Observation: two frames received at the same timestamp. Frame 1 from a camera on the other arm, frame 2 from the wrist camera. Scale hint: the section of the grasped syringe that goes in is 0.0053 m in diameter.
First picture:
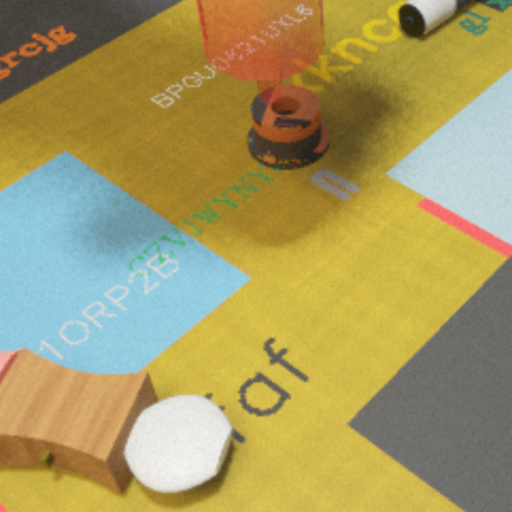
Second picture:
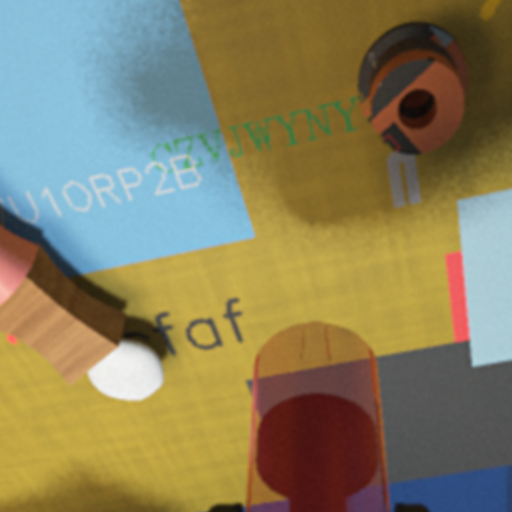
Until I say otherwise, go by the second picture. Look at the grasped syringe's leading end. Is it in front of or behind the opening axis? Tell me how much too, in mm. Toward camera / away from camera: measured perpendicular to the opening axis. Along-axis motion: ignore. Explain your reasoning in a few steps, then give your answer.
The second picture: tip at (314, 330), opening at (417, 109)
The first picture: tip at (270, 97), opening at (285, 105)
Let g be the gap along the axis, d the offset away from the second picture's camera, and s the offset to the right in the second picture
s ≈ -22.8 mm
In the second picture it looks 31.0 mm out along the axis: 0.42 g + 0.89 d + 0.15 s = 31.0
In the first picture it looks 1.9 mm out along the axis: 0.79 g - 0.48 d + 0.38 s = 1.9
Solving: g = 28.7 mm, d = 25.2 mm
Answer: 25.2 mm behind
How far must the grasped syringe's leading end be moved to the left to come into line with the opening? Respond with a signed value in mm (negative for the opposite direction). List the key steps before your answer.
Tip at (314, 330), opening at (417, 109)
Gap along the axis ≈ 28.7 mm
Pushed straight in, it lands at (313, 244)
Its miss has a component of 115.5 px to the left
Scale that way ≈ 5.06 px/mm
Offset = 115.5 / 5.06 = 22.8 mm
Answer: -22.8
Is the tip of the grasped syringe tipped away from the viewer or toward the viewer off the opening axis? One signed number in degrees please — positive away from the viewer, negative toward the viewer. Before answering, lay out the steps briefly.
Tip at (314, 330)
30 mm back along its center line: (316, 445)
If it were straight, that would be at (316, 445)
The difference has a component of 0.0 px away from the viewer
At about 4.22 px/mm, that's 0.0 / 4.22 = 0.0 mm
Its back end leans asin(0.0 / 30) = 0° that way
Answer: 0
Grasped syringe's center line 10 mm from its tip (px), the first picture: (266, 53)
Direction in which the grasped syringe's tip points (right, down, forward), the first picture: [0.01, 0.65, 0.76]
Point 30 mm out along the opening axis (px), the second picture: (434, 195)
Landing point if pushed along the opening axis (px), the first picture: (282, 201)
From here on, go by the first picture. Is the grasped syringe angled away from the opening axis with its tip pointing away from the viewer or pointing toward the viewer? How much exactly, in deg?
0 deg
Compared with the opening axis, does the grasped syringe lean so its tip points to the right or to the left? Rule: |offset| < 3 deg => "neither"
neither
